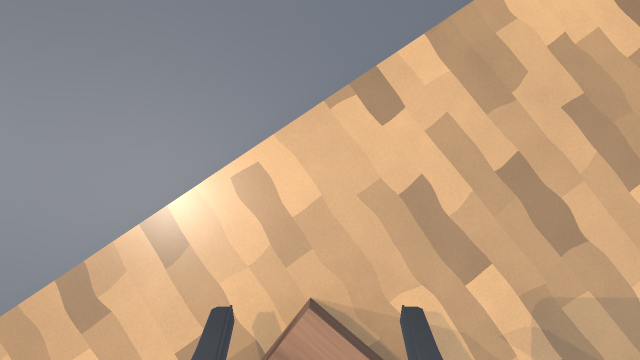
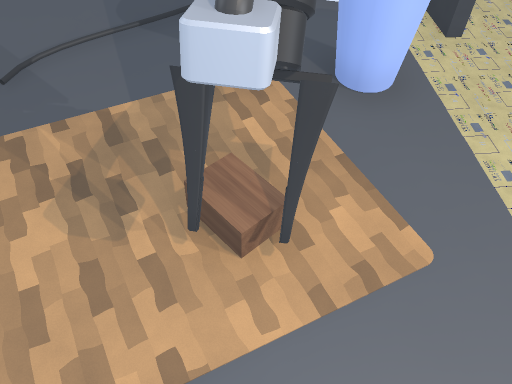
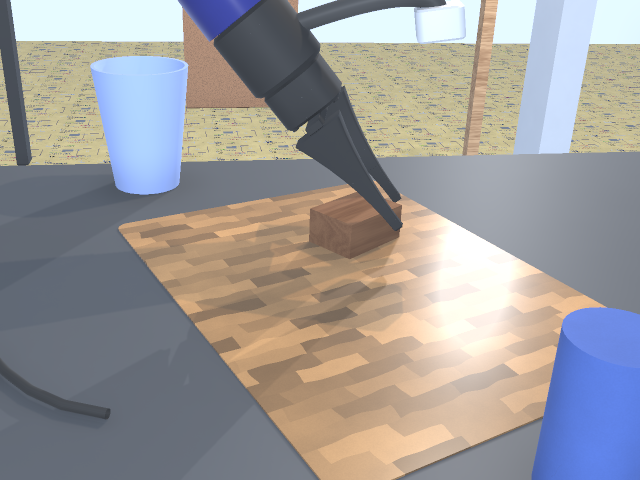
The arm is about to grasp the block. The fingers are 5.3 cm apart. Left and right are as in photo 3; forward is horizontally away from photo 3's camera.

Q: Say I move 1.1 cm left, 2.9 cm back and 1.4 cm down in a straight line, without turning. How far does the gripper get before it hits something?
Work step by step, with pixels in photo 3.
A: Path of the gripper's tip: [398, 213] to [386, 244]
Height above the table: 2.2 cm to 0.8 cm
After 1.0 cm, a finger hits the block at [377, 196].
Answer: About 1.0 cm
